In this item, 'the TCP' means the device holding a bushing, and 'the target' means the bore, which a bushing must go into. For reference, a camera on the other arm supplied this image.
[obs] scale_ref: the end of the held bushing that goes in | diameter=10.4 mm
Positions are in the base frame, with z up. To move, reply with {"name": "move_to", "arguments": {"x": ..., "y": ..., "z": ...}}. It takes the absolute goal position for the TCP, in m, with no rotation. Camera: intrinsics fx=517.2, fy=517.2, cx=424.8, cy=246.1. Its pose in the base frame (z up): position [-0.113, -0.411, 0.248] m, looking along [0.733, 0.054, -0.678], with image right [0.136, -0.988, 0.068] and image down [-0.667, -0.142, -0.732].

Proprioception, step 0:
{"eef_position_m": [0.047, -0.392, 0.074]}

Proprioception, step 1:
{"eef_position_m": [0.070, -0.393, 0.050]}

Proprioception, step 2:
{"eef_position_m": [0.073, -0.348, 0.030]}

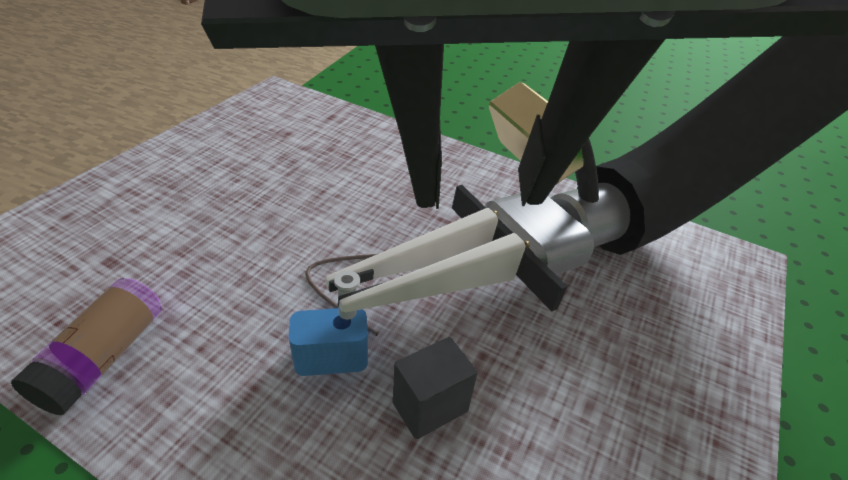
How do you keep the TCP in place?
{"name": "move_to", "arguments": {"x": 0.073, "y": -0.348, "z": 0.030}}

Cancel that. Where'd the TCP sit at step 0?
[0.047, -0.392, 0.074]

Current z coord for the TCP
0.030

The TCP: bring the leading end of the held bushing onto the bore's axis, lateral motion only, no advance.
{"name": "move_to", "arguments": {"x": 0.071, "y": -0.345, "z": 0.030}}
